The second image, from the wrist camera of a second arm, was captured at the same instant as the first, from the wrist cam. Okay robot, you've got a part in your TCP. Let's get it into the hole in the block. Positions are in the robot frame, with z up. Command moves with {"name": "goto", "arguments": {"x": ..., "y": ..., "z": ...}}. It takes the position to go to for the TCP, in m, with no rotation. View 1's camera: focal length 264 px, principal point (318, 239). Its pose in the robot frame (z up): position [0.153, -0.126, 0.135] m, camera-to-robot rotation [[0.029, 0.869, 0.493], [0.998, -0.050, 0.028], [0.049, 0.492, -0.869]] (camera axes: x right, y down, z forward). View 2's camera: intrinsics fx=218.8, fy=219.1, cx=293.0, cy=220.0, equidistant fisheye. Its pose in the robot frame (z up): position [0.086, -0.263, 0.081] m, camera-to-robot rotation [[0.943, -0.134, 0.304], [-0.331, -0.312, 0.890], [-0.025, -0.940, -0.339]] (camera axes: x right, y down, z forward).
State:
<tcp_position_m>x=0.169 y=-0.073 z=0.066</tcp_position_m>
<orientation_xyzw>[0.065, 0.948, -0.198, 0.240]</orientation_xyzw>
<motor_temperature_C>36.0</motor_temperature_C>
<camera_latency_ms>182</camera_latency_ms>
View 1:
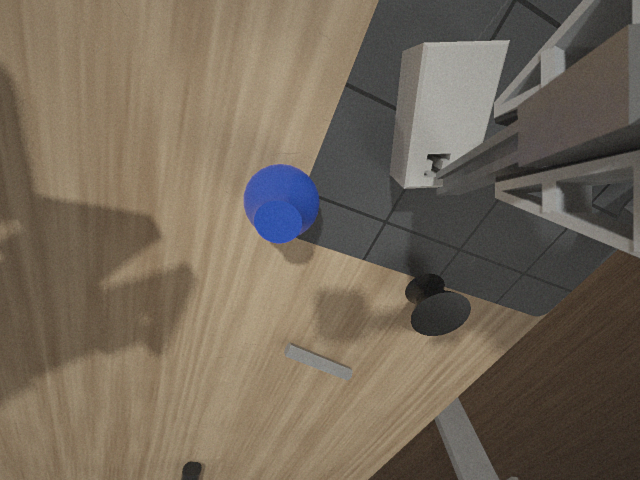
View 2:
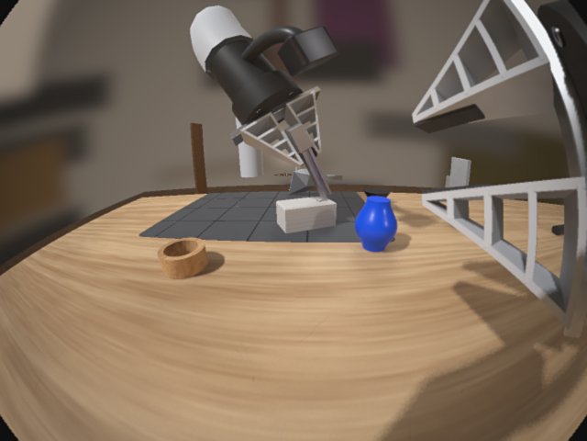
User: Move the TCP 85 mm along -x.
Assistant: {"name": "goto", "arguments": {"x": 0.084, "y": -0.073, "z": 0.066}}

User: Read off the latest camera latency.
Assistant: 182 ms
